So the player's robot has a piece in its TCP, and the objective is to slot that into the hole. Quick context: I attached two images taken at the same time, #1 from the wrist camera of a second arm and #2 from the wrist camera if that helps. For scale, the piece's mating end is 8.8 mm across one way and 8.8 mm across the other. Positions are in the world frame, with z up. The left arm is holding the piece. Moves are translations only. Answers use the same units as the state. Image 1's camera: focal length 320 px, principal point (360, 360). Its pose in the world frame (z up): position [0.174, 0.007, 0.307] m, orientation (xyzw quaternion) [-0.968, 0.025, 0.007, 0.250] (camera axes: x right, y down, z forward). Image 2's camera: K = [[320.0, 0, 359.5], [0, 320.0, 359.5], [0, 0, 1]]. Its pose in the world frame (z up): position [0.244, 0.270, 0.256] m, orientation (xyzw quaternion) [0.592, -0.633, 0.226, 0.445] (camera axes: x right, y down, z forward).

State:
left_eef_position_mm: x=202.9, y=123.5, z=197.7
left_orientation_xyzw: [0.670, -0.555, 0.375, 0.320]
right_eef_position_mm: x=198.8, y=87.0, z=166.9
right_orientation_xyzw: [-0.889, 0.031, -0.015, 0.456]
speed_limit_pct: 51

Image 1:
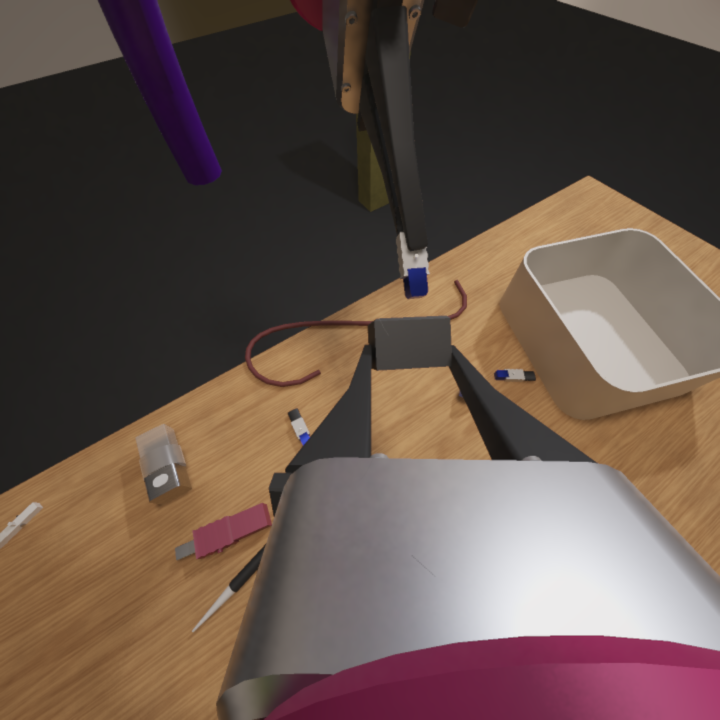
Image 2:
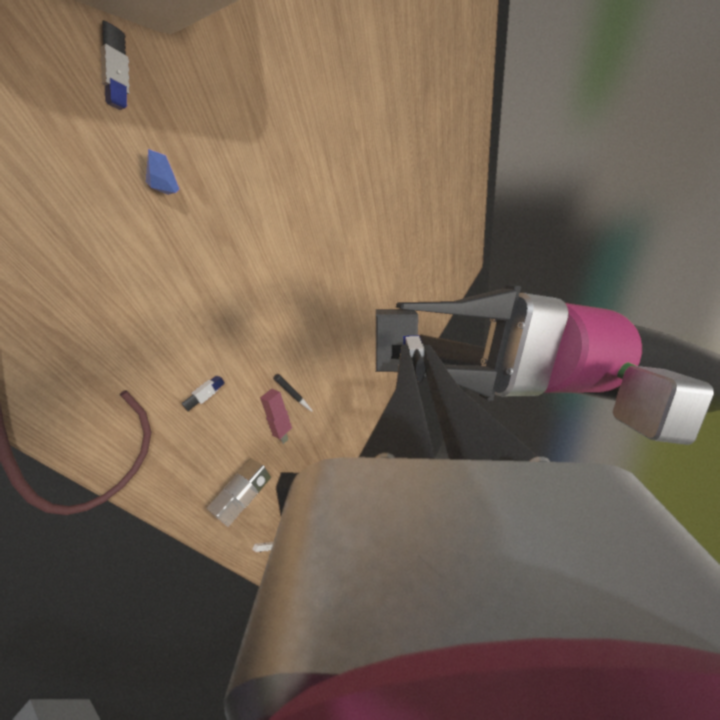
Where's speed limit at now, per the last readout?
51%
